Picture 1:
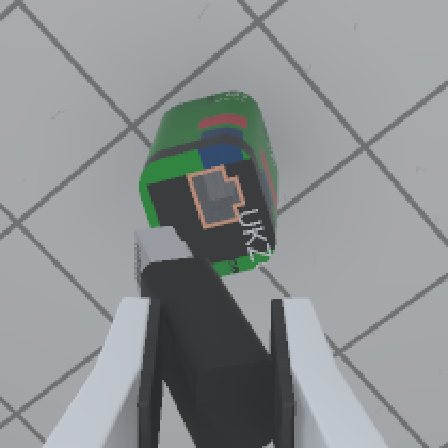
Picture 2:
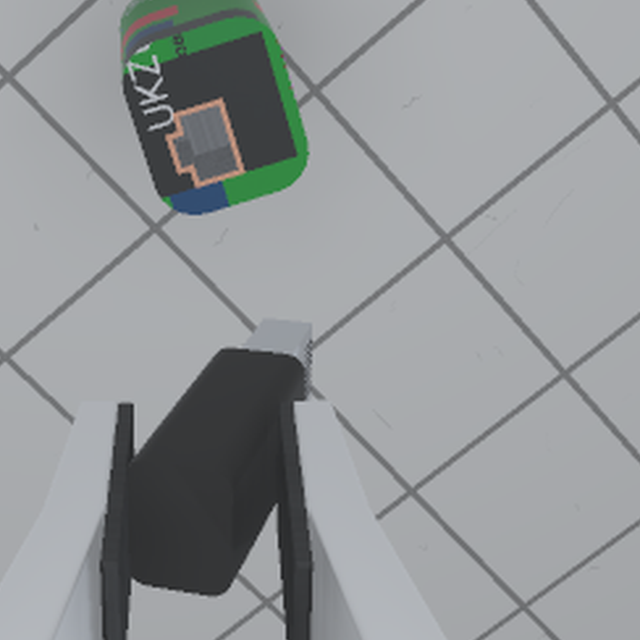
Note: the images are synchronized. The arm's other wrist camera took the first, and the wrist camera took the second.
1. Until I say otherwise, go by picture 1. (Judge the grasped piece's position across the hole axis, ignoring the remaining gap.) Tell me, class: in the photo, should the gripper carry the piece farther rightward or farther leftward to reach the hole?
It should carry it farther rightward.
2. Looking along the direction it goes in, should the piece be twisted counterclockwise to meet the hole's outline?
Yes.
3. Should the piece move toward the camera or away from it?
away
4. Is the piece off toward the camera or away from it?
toward
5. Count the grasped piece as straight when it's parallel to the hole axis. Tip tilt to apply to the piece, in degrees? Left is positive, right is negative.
-21°
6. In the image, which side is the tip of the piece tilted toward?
Left
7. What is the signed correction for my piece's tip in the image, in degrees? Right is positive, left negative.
21°
